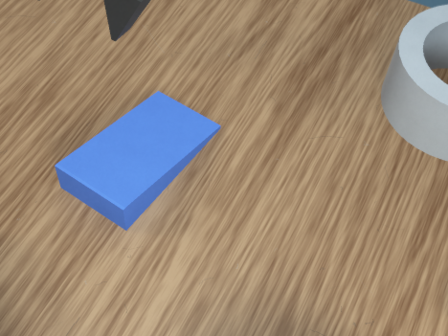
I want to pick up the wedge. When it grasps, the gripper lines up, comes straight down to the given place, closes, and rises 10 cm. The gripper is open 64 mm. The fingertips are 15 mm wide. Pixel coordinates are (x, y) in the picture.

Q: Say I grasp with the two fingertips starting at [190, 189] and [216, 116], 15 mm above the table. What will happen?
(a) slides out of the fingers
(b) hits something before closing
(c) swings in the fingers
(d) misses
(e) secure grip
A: d
